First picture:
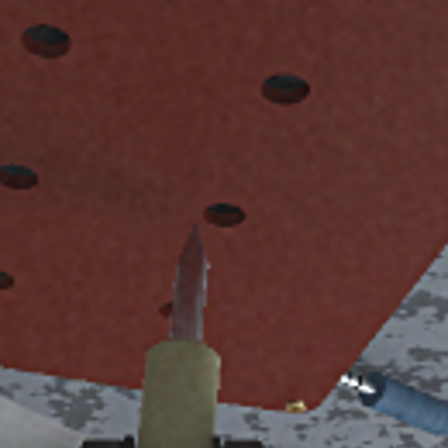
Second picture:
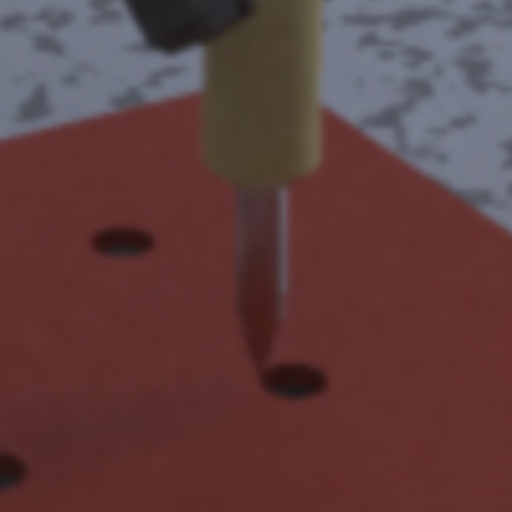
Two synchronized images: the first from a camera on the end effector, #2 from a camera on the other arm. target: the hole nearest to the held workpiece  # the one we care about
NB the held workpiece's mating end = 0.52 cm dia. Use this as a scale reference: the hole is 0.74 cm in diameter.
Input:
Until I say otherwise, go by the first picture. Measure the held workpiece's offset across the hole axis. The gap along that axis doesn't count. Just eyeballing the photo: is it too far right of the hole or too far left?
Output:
It's too far left.
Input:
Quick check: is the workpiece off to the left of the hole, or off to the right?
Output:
It's off to the left.
